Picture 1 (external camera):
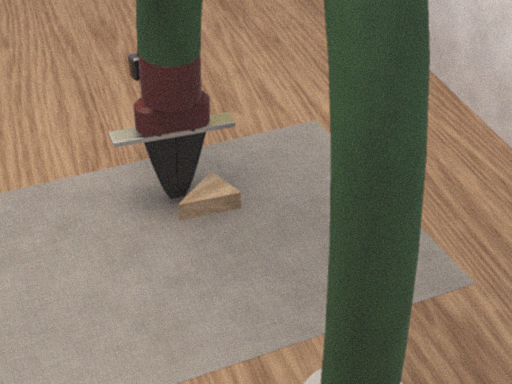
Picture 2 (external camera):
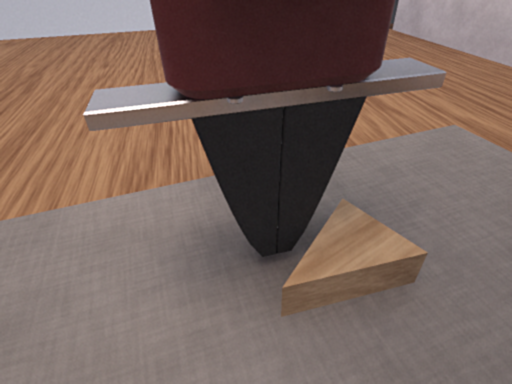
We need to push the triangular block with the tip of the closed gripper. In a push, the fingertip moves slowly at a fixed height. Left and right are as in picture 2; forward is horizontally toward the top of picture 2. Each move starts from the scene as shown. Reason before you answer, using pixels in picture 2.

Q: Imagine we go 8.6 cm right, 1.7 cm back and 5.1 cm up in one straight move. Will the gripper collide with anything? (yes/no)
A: Path of the gripper's tip: [273, 246] to [507, 181]
Height above the table: 0.6 cm to 5.7 cm
After 1.0 cm, a finger hits the triangular block at [319, 232].
Answer: yes

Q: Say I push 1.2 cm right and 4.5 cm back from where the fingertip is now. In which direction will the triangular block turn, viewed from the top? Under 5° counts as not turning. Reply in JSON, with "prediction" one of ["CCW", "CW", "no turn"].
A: Center of mass: [348, 256]
Path: [273, 246] to [308, 330]
Looking along the push, its line passes 3.2 cm right of the center of mass.
Pushing on the right turns it counterclockwise.
Answer: {"prediction": "CCW"}

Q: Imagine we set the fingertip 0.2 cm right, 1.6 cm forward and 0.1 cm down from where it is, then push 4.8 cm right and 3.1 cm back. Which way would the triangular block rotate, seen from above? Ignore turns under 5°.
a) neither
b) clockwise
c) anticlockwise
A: Center of mass: [348, 256]
Path: [275, 226] to [379, 269]
Looking along the push, its line passes 0.5 cm left of the center of mass.
Pushing on the left turns it clockwise.
Answer: b

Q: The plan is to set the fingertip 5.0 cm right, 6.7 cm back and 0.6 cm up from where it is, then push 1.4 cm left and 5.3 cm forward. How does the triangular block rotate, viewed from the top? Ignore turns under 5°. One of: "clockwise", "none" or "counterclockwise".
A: Center of mass: [348, 256]
Path: [434, 383] to [352, 260]
The line of the push goes through the center of mass.
That leaves almost no lever to turn it.
Answer: none
